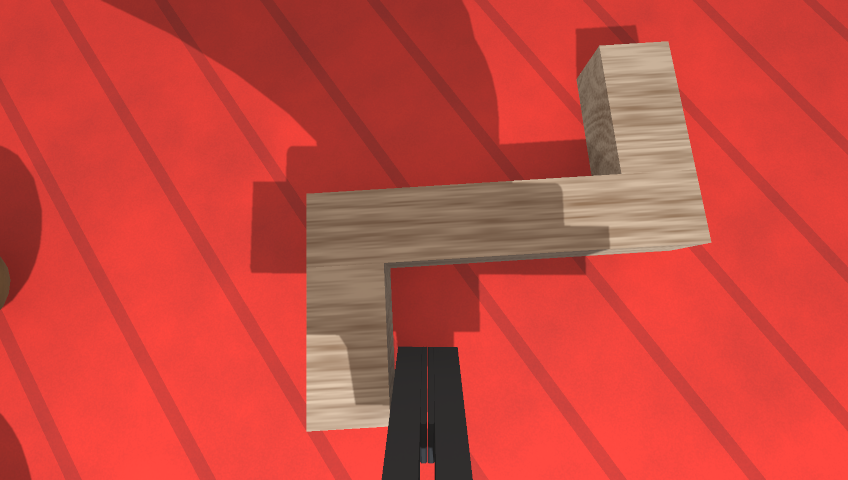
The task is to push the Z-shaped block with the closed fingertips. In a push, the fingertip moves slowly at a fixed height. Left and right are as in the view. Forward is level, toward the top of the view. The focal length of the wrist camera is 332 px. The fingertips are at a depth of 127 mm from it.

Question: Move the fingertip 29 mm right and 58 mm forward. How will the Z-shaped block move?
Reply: It slides along with almost no turn.

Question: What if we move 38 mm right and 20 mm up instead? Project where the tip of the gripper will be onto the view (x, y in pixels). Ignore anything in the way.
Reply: (547, 377)
